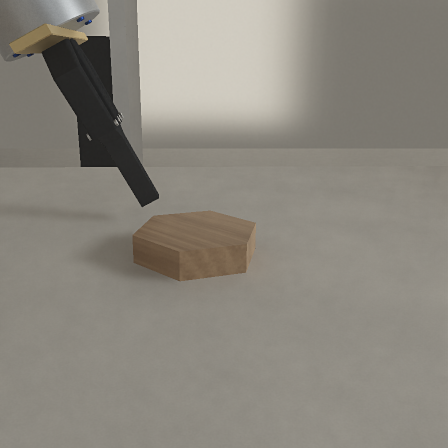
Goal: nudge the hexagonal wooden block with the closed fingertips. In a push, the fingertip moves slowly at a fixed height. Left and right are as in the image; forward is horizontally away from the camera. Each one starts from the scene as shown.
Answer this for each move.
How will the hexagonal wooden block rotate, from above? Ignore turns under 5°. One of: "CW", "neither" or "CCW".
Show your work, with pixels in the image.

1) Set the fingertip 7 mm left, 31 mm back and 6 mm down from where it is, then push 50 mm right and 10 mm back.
Center of mass: (196, 242)
Path: (133, 223) to (209, 228)
Looking along the push, its line passes 24 mm left of the center of mass.
Pushing on the left turns it clockwise.
Answer: CW

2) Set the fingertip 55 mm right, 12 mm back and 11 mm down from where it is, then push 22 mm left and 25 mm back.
Center of mass: (196, 242)
Path: (228, 221) to (194, 233)
Looking along the push, its line passes 20 mm right of the center of mass.
Pushing on the right turns it counterclockwise.
Answer: CCW

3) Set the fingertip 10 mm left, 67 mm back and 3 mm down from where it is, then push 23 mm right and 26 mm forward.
Center of mass: (196, 242)
Path: (118, 236) to (161, 223)
Looking along the push, its line passes 33 mm left of the center of mass.
Pushing on the left turns it clockwise.
Answer: CW

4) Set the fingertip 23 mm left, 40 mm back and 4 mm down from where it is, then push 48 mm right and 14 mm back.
Center of mass: (196, 242)
Path: (106, 223) to (179, 231)
Looking along the push, its line passes 6 mm left of the center of mass.
Pushing on the left turns it clockwise.
Answer: CW

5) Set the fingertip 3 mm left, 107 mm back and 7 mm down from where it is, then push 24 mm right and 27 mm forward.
Center of mass: (196, 242)
Path: (117, 271) to (168, 252)
Looking along the push, its line passes 1 mm left of the center of mass.
That leaves almost no lever to turn it.
Answer: neither

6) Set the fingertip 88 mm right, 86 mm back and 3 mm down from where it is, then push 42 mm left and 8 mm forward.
Center of mass: (196, 242)
Path: (288, 249) to (212, 243)
Looking along the push, its line passes 12 mm left of the center of mass.
Pushing on the left turns it clockwise.
Answer: CW
